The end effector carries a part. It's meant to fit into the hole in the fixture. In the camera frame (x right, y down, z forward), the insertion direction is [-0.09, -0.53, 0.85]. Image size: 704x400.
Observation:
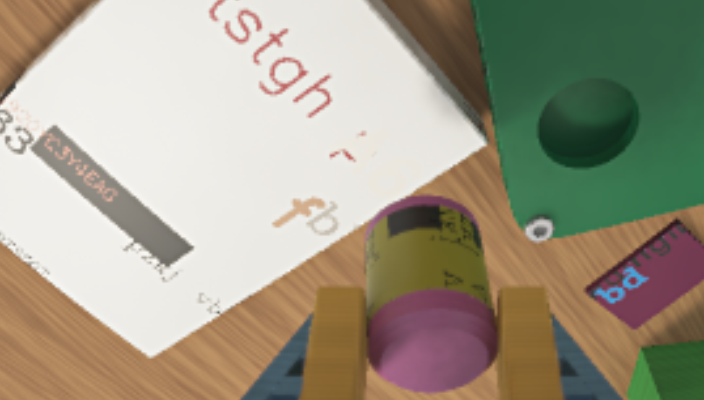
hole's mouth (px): [589, 125]
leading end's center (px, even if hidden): [422, 231]
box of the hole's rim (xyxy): [537, 78, 639, 168]
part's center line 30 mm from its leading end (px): [434, 360]
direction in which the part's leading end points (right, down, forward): [-0.07, -0.58, 0.81]
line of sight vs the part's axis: 43.0°
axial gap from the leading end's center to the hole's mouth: 25 mm
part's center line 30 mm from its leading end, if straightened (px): [437, 352]
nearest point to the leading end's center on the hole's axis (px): [622, 193]
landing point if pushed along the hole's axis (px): [413, 157]
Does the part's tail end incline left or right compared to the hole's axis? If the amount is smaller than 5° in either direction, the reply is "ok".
ok
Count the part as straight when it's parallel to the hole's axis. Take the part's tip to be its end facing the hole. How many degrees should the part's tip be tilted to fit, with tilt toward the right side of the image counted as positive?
-1.7°
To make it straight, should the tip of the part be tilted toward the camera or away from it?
The tip should be tilted 3.2° away from the camera.
